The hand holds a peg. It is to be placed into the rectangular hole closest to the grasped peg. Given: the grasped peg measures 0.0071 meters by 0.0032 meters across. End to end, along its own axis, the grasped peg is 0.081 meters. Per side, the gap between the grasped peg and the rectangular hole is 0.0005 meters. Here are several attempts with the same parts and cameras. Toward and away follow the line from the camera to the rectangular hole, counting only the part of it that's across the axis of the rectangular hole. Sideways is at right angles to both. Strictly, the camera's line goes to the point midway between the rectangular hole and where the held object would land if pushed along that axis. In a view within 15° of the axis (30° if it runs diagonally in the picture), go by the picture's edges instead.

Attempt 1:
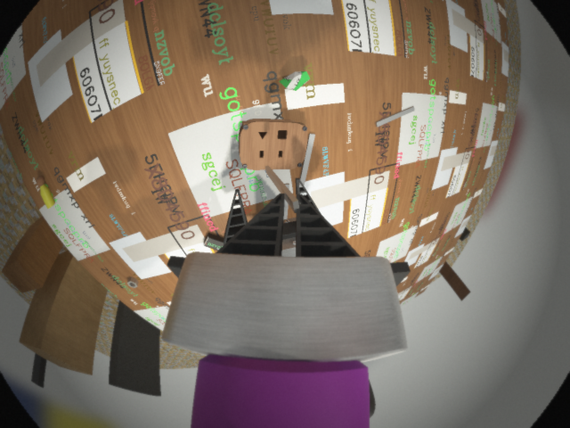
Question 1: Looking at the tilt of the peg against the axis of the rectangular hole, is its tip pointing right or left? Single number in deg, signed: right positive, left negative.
-4
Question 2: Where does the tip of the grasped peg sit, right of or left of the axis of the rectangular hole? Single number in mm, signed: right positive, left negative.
-1.3
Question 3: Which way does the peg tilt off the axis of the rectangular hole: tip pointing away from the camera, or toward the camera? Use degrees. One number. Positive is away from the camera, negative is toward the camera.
8
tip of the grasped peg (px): (267, 169)
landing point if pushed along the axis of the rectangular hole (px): (260, 154)
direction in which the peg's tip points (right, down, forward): [-0.27, -0.45, 0.85]

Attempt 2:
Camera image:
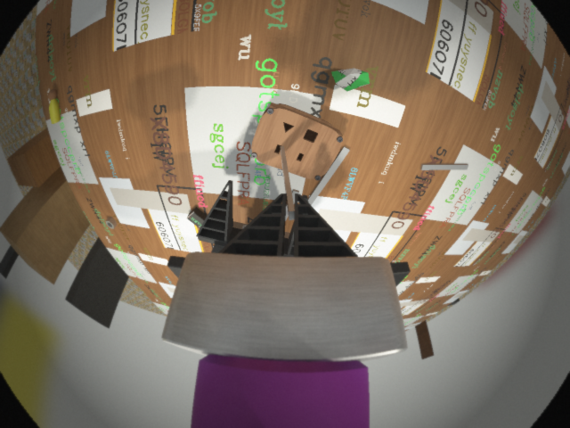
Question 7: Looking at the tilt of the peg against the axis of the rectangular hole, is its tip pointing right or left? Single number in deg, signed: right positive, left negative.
-6
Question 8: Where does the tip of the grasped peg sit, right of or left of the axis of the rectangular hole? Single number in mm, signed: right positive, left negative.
3.5
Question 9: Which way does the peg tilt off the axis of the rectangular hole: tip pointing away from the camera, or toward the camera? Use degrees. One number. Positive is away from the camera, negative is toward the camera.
-1
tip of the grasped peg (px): (282, 149)
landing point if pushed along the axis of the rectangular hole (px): (282, 149)
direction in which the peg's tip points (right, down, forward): [-0.08, -0.70, 0.71]

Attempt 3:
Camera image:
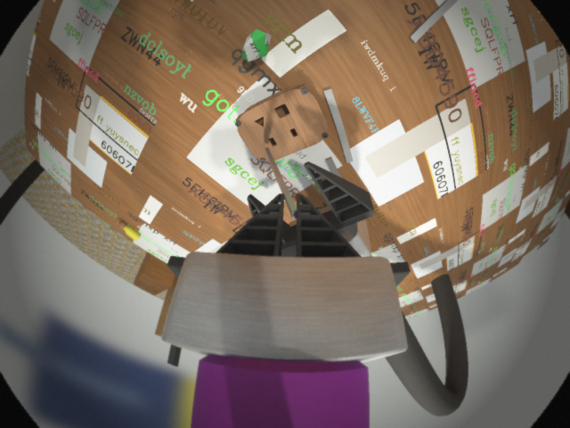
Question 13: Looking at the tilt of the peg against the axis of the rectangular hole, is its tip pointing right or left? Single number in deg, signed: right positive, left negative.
-17
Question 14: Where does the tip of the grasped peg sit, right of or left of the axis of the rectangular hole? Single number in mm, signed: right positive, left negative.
-2.9
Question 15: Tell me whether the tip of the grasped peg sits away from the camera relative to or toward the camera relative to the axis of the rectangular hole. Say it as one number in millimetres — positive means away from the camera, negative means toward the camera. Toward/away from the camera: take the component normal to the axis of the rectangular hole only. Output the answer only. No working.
4.9
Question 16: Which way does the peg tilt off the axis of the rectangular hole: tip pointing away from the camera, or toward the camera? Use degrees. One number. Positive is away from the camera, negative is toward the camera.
5
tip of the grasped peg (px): (267, 151)
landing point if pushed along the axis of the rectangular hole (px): (268, 145)
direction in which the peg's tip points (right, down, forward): [-0.26, -0.68, 0.69]
